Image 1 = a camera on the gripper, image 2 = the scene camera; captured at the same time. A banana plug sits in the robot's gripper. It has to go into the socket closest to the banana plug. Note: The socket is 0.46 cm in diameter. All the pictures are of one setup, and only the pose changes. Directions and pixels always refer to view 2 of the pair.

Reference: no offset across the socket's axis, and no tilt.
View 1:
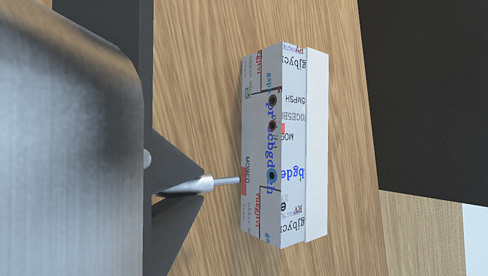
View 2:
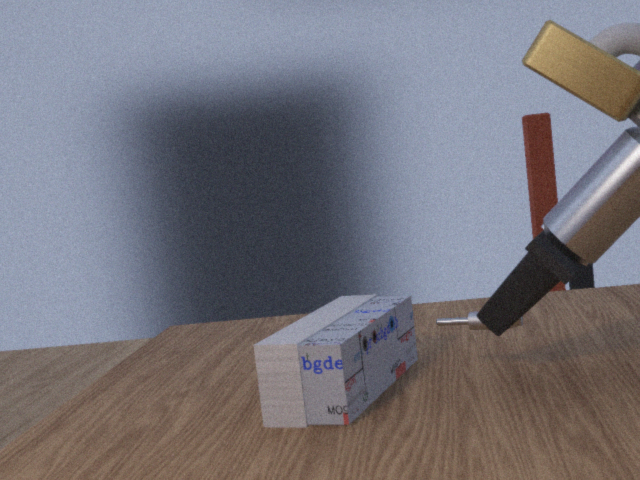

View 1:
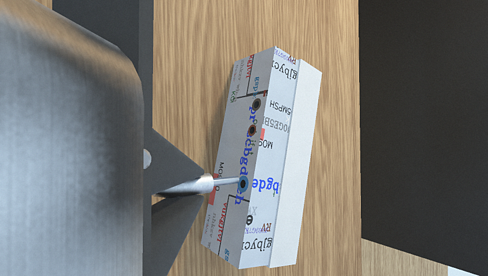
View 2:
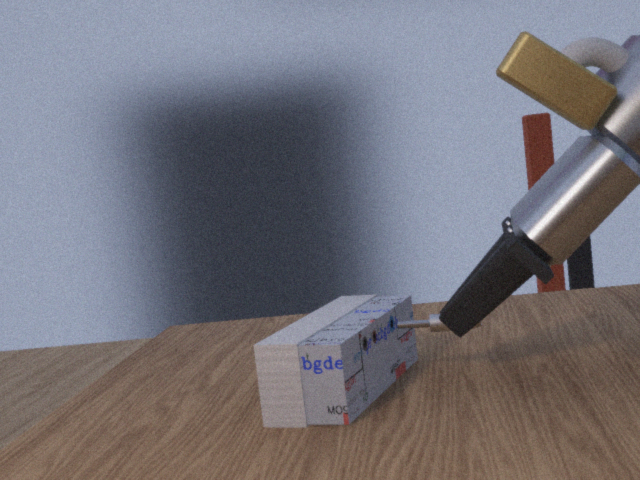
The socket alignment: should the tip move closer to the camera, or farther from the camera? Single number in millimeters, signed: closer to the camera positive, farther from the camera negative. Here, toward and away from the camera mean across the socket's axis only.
-2
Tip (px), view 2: (396, 325)
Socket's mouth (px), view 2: (391, 323)

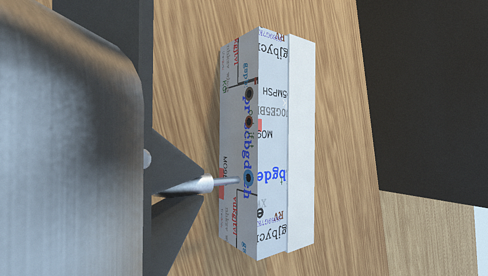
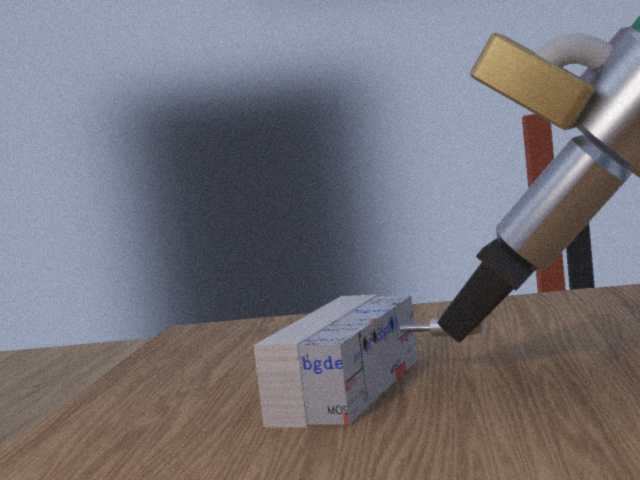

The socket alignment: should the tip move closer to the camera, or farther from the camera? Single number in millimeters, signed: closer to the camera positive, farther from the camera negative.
2
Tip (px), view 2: (400, 328)
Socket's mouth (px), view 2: (391, 323)
